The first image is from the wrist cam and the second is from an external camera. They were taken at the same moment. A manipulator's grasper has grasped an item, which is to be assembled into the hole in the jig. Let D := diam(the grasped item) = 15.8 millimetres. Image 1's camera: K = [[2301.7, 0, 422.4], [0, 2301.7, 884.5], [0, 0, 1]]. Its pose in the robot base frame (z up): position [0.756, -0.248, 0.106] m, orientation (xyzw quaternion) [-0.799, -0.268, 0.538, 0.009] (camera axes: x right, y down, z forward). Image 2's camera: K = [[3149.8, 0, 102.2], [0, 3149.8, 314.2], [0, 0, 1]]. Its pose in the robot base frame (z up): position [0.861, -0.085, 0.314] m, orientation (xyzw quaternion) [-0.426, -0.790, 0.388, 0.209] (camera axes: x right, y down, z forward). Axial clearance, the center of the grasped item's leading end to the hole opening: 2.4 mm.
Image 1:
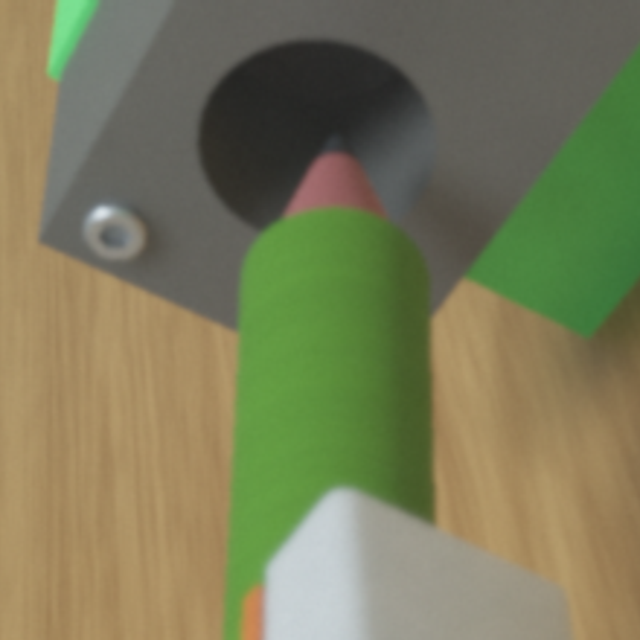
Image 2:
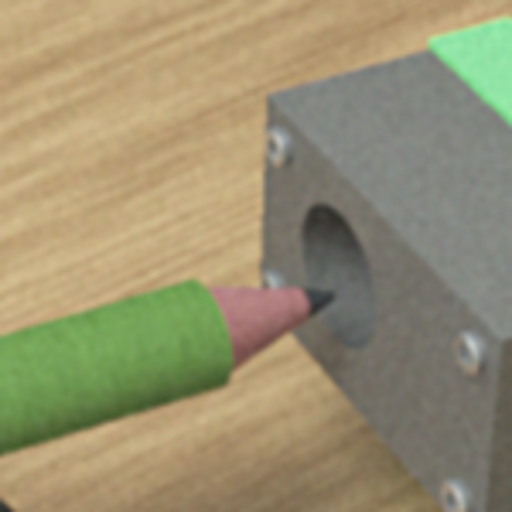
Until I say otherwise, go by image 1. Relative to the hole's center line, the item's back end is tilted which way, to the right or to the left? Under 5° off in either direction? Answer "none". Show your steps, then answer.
Leading end at [337, 142]
30 mm back along its center line: [334, 366]
If it were straight, that would be at [335, 366]
The difference has a component of 0.6 px to the left
At about 12.43 px/mm, that's 0.6 / 12.43 = 0.0 mm
Its back end leans asin(0.0 / 30) = 0° that way
Answer: none
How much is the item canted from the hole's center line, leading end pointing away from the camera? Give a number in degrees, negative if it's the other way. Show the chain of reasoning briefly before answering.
Leading end at [337, 142]
30 mm back along its center line: [334, 366]
If it were straight, that would be at [335, 366]
The difference has a component of 0.7 px nearer to the camera
At about 9.73 px/mm, that's 0.7 / 9.73 = 0.1 mm
Its back end leans asin(0.1 / 30) = 0° that way
Answer: 0
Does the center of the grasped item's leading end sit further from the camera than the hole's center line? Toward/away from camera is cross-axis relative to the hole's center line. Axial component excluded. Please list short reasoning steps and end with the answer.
Image 1: leading end at [337, 142], hole at [317, 146]
Image 2: leading end at [332, 295], hole at [338, 276]
Let g be the gap along the axis, d the offset away from image 1's camera, and s the offset to the right in image 1
s ≈ 1.8 mm
In image 1 it looks -0.4 mm out along the axis: 0.57 g + 0.82 d - 0.01 s = -0.4
In image 2 it looks 1.5 mm out along the axis: 0.91 g + 0.41 d + 0.09 s = 1.5
Solving: g = 2.4 mm, d = -2.2 mm
Answer: no
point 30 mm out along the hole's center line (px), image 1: [313, 367]
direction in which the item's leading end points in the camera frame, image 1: [-0.01, -0.80, 0.61]
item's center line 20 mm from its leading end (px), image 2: [205, 333]
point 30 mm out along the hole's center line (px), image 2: [147, 334]
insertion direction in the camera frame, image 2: [0.90, -0.27, 0.35]
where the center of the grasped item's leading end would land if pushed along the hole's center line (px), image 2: [347, 290]
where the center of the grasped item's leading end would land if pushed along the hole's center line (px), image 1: [337, 126]
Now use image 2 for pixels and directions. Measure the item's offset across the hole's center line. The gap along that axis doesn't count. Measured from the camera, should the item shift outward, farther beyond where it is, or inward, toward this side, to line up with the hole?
Outward
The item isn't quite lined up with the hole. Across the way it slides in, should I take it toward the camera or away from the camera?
away
